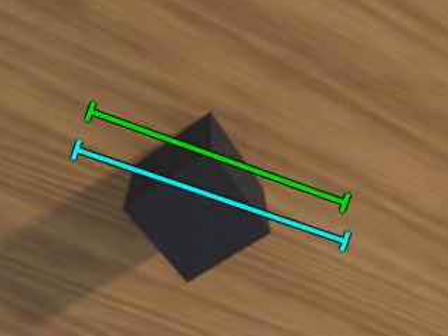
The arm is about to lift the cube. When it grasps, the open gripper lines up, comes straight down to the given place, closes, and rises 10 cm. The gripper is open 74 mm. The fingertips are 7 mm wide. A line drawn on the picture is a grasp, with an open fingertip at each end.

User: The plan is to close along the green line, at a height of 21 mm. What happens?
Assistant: It slips out as the fingers close.
